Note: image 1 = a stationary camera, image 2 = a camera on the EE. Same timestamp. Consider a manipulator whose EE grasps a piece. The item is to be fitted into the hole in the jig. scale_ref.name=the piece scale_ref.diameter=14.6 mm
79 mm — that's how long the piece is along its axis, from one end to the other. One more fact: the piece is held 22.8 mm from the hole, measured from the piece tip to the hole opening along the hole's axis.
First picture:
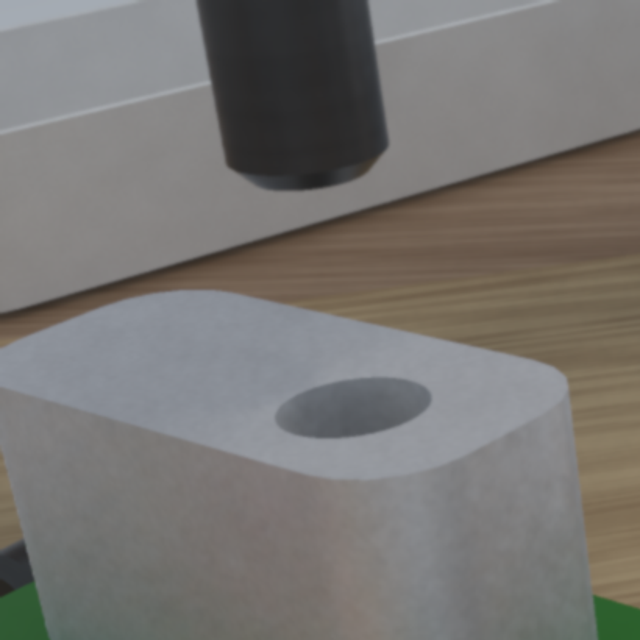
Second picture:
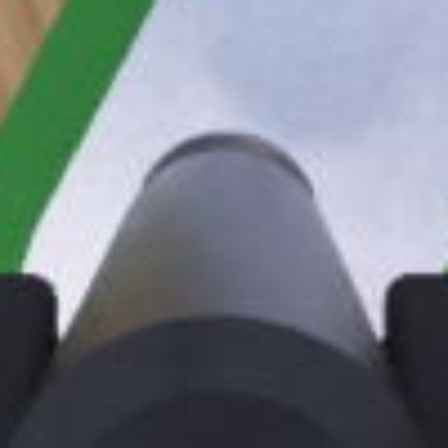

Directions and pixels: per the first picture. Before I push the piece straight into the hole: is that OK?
Yes. It's lined up and straight, so slide it straight in.
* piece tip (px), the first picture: [311, 173]
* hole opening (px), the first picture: [353, 406]
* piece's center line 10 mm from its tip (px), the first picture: [293, 63]
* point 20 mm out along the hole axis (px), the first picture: [319, 203]
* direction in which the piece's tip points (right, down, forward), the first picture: [0.07, 0.89, 0.45]
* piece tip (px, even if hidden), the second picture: [224, 254]
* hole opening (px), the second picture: [226, 224]
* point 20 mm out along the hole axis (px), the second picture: [225, 253]
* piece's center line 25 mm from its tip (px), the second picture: [222, 306]
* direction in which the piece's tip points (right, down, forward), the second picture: [0.00, -0.15, 0.99]
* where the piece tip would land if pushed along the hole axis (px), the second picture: [225, 221]
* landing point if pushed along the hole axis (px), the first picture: [350, 407]
